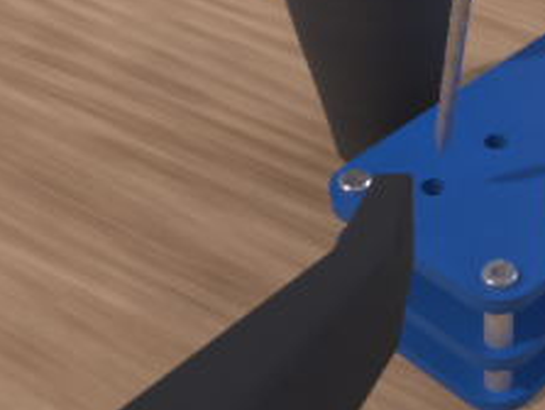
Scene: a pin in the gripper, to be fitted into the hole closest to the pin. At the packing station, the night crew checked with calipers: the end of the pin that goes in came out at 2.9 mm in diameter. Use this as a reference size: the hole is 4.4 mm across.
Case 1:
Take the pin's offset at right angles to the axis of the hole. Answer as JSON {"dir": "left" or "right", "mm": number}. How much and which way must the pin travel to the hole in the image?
{"dir": "left", "mm": 1.6}
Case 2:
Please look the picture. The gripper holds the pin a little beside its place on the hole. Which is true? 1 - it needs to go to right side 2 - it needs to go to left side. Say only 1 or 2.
2
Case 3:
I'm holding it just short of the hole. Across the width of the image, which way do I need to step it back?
To the left.
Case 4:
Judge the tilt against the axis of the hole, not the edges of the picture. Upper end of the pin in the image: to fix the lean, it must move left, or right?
left
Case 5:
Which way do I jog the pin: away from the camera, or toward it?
away
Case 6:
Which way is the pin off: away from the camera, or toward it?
toward
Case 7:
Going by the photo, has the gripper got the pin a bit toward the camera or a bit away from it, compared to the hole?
A bit toward the camera, 1.6 mm.
